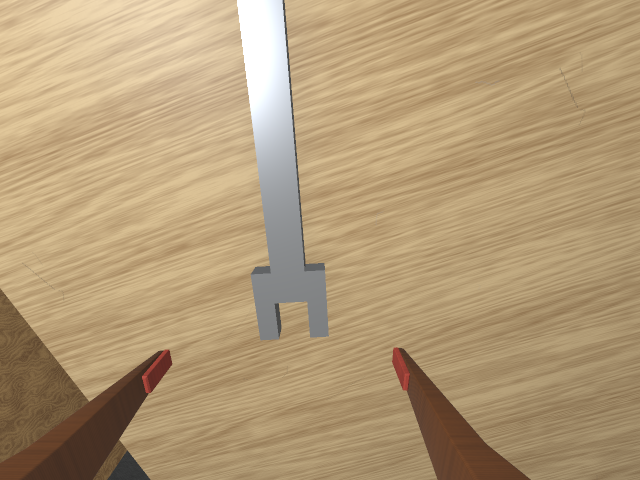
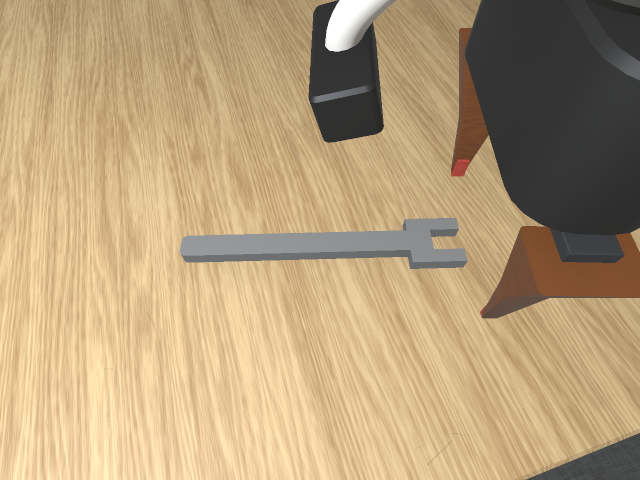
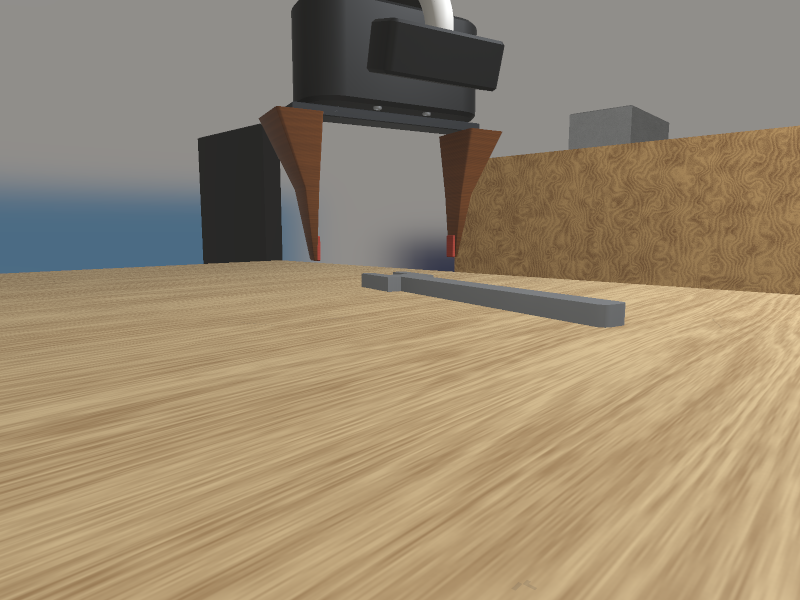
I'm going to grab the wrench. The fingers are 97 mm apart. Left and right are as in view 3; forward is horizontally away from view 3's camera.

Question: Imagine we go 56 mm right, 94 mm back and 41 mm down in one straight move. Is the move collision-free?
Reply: No.
